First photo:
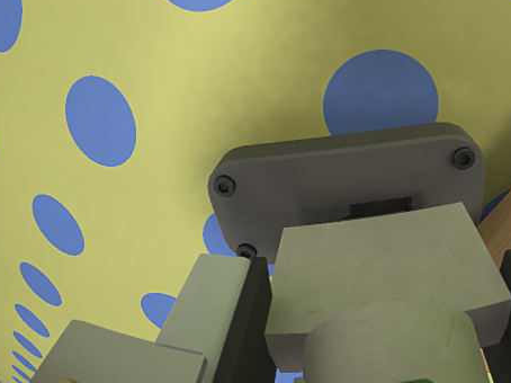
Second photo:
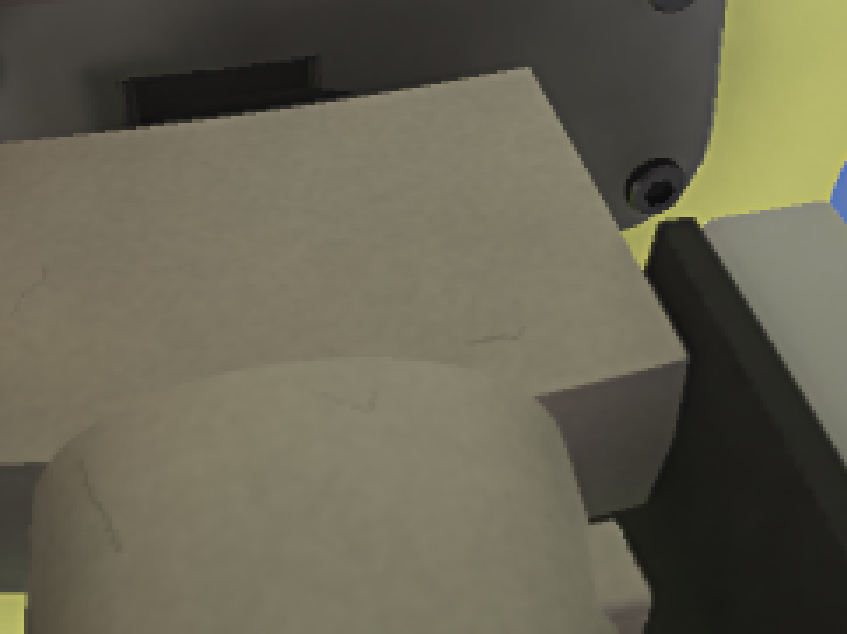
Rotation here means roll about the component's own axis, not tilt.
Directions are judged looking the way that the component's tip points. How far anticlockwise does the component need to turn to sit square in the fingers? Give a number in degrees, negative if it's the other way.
-9
